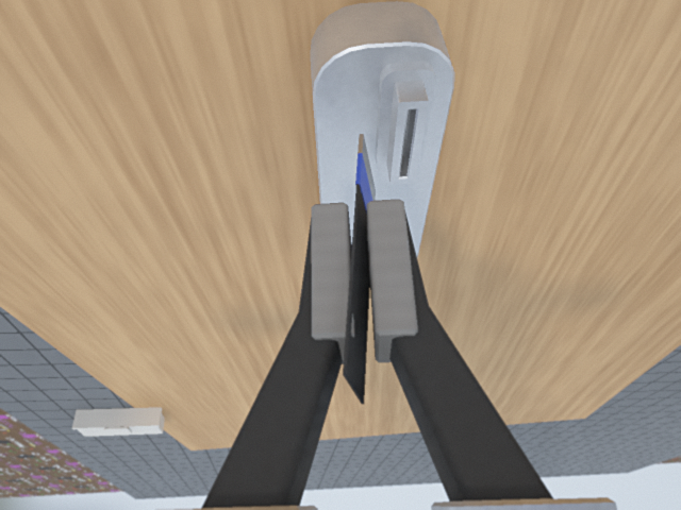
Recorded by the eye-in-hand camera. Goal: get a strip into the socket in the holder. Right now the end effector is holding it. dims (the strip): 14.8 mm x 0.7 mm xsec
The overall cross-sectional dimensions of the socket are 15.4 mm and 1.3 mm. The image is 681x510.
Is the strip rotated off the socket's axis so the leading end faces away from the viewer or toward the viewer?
Toward
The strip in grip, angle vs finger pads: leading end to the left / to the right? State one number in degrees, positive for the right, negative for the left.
6
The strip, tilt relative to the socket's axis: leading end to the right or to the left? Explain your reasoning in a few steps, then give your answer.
Leading end at [367, 164]
30 mm back along its center line: [358, 328]
If it were straight, that would be at [390, 321]
The difference has a component of 34.0 px to the left
At about 7.14 px/mm, that's 34.0 / 7.14 = 4.8 mm
Its back end leans asin(4.8 / 30) = 9° that way, so its leading end points to the right
Answer: Right
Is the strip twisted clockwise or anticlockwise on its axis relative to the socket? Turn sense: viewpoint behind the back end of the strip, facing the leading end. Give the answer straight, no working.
Anticlockwise
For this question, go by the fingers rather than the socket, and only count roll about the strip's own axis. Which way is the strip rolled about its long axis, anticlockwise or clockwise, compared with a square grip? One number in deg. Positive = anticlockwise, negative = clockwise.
7
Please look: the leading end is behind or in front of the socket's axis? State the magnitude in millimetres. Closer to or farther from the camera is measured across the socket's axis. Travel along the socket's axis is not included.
0.8 mm behind
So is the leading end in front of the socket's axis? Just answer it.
No
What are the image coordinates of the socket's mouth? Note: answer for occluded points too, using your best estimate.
[407, 146]
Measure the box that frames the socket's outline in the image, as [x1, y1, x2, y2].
[400, 110, 416, 178]
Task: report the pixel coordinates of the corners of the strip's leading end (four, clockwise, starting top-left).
[359, 134], [363, 133], [375, 190], [371, 190]
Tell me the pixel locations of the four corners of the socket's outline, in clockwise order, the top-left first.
[408, 110], [416, 110], [407, 177], [400, 178]
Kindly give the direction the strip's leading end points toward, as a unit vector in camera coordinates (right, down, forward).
[0.08, -0.87, 0.49]
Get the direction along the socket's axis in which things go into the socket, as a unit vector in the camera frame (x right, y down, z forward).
[-0.06, -0.82, 0.56]
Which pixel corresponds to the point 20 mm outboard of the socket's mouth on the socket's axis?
[428, 242]
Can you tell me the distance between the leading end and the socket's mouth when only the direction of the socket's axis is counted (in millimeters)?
1.4
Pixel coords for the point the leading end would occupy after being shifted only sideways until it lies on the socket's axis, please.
[409, 152]
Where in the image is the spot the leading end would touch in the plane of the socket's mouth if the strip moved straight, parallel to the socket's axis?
[367, 158]
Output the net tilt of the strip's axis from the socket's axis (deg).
10
